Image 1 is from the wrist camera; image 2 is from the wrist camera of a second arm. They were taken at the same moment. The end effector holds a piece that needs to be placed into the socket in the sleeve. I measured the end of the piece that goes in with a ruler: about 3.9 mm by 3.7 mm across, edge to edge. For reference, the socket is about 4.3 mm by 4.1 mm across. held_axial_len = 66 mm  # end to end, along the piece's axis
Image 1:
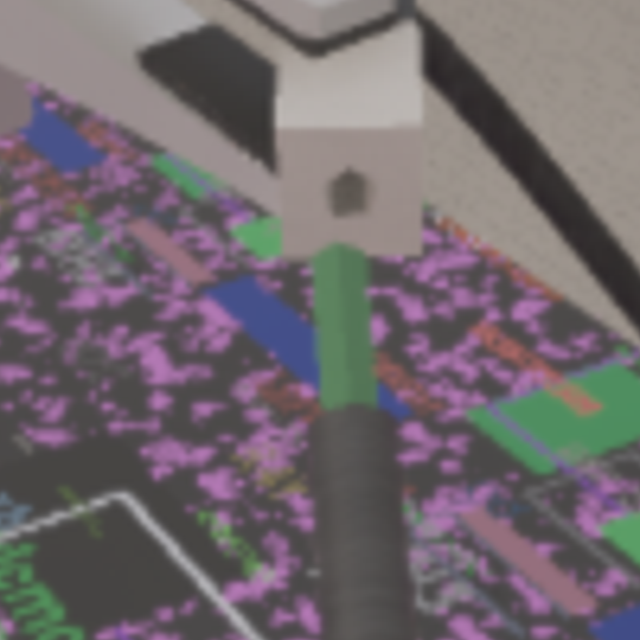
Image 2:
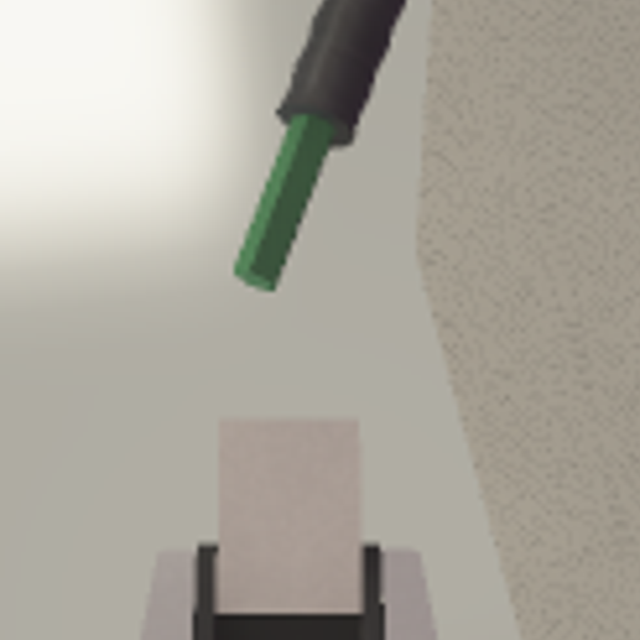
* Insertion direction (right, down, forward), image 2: [0.00, 1.00, -0.07]
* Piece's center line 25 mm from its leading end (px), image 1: (363,573)

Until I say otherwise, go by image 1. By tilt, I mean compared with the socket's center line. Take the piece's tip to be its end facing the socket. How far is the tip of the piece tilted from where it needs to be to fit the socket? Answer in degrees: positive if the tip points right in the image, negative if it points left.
-4°
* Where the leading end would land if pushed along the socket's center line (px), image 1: (338,162)
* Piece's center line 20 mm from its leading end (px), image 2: (339,62)
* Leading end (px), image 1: (338,257)

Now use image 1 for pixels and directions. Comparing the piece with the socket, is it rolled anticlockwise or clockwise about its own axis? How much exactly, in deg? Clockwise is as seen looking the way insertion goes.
Hard to tell from this view: probably between 20 deg clockwise and 9 deg anticlockwise. A closer look or another angle would help.
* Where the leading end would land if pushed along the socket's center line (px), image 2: (255,430)

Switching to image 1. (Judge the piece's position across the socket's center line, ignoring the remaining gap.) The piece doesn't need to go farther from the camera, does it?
Yes, it does.
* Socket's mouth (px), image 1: (350,194)

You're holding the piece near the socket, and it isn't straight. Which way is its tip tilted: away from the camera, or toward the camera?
toward

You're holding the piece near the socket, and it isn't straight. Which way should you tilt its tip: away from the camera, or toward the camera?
away
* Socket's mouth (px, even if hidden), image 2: (288,432)
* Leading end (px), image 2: (255,281)

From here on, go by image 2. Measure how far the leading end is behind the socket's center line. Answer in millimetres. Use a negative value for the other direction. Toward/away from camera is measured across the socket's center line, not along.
-1

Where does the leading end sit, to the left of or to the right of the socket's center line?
Left

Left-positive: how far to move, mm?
-3 mm
